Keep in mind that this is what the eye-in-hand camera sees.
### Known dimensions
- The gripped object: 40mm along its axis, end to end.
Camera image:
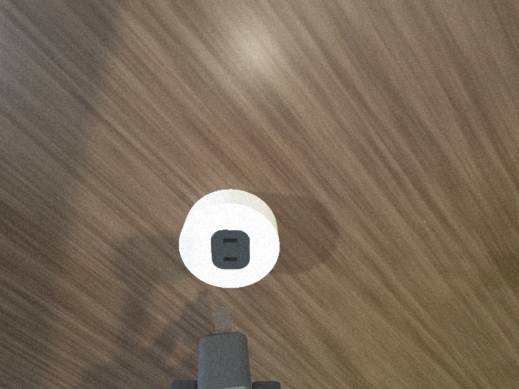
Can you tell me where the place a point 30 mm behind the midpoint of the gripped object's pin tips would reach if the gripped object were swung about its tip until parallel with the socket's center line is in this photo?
(216, 383)

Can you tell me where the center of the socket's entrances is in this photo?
(230, 250)

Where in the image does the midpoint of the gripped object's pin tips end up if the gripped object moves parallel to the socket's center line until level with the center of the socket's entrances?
(230, 256)

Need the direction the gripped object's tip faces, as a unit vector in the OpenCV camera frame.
[-0.12, -0.49, 0.86]

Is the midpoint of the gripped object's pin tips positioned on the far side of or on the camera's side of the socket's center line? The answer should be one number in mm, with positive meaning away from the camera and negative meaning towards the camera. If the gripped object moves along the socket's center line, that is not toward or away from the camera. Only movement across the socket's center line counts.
4.4

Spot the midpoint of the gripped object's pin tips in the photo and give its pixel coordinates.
(223, 318)

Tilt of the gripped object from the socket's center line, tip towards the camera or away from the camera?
towards

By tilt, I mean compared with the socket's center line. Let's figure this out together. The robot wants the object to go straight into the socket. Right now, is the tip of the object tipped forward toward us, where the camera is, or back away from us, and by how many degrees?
Forward toward us, 5 degrees.

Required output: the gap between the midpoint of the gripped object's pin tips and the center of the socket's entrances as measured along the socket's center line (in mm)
45.5 mm

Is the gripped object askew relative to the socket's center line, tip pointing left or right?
left

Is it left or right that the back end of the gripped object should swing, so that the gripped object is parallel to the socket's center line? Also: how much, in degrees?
left, 6°

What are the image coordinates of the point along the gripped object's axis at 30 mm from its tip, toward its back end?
(225, 387)
